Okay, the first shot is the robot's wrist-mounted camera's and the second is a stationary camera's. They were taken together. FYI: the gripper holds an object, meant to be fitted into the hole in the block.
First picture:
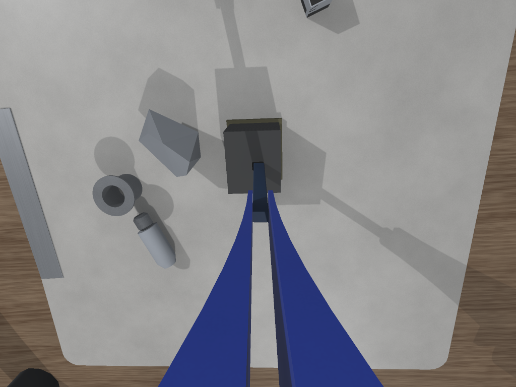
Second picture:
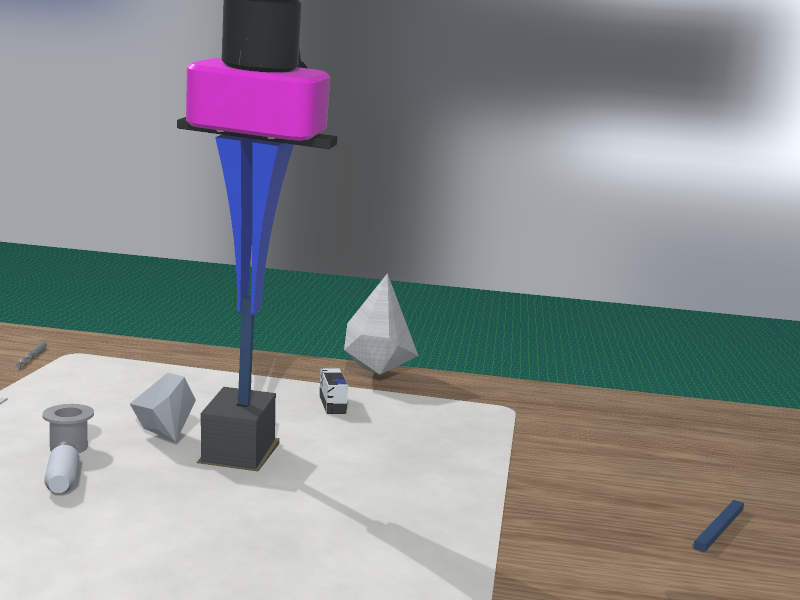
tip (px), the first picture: (259, 166)
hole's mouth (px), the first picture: (257, 166)
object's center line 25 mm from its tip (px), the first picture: (259, 177)
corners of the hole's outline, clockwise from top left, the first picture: (251, 161), (263, 161), (264, 170), (252, 170)
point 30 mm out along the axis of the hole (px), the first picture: (256, 179)
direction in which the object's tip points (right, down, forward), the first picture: [0.00, -0.39, 0.92]
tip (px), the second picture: (244, 402)
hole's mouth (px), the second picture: (242, 404)
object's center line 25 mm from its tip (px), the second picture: (245, 371)
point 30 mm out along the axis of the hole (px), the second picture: (243, 366)
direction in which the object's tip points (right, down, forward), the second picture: [-0.10, 0.94, 0.34]
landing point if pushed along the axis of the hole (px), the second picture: (244, 404)
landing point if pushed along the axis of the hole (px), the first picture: (259, 166)

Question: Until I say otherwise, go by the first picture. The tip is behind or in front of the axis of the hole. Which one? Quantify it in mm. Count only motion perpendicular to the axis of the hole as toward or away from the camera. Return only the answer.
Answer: in front, 0.2 mm

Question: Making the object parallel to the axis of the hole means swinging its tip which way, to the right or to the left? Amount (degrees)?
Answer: right, 2°

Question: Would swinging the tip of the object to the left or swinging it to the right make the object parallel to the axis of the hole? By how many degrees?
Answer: right, 2°

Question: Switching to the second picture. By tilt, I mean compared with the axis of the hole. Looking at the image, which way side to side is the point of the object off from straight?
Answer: Left

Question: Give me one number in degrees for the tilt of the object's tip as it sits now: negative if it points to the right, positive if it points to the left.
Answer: +2°

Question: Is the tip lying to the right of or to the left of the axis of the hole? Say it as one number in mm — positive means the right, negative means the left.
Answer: 0.8
